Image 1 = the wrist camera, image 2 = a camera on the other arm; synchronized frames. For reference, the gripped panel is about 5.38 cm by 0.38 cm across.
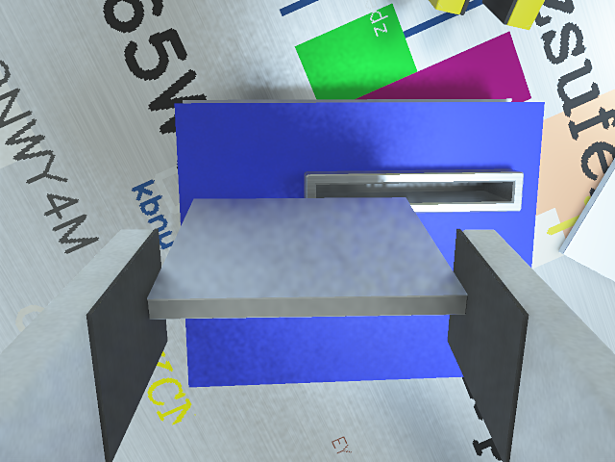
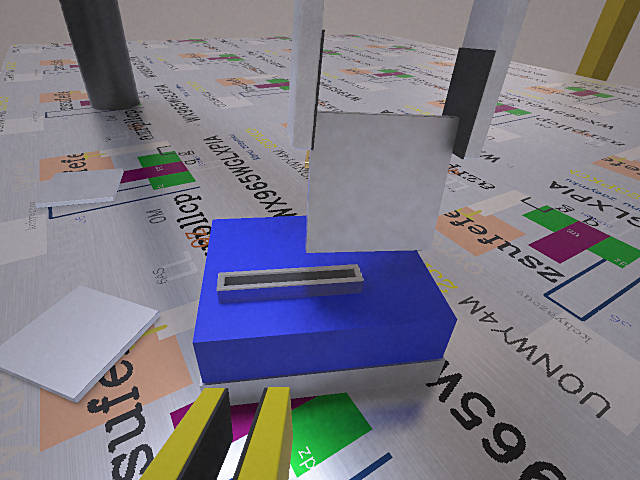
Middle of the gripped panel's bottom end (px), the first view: (300, 205)
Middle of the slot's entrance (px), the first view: (416, 193)
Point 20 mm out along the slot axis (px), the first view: (436, 205)
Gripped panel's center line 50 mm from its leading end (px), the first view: (307, 294)
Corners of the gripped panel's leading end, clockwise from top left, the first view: (193, 198), (405, 197), (404, 211), (194, 212)
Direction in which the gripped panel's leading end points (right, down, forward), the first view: [-0.04, -0.36, 0.93]
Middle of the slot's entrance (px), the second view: (291, 276)
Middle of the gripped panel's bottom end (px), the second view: (368, 249)
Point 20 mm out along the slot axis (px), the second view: (291, 238)
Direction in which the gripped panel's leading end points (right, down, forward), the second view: [-0.06, 0.89, 0.45]
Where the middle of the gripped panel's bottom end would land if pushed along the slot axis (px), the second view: (365, 270)
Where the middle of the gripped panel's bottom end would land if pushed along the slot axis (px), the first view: (297, 198)
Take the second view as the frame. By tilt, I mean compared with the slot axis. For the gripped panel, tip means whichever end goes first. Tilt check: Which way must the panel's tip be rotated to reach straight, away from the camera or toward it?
The tip must be rotated 9° away from the camera.
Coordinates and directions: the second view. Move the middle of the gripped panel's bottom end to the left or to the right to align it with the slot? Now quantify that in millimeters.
Left, 31.9 mm
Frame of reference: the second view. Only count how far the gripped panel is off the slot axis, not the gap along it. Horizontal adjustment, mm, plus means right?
-31.9 mm
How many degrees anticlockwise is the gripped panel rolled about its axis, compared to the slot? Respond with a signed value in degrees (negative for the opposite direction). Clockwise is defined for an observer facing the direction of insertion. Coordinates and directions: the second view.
0
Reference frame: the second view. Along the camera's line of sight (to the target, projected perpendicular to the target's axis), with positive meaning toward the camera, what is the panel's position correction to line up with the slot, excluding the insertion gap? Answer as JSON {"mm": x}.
{"mm": 7.9}
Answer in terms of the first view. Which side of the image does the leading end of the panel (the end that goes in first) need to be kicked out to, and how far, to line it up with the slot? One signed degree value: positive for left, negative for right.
2°
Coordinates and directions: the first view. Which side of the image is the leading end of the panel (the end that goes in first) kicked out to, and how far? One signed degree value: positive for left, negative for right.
-2°
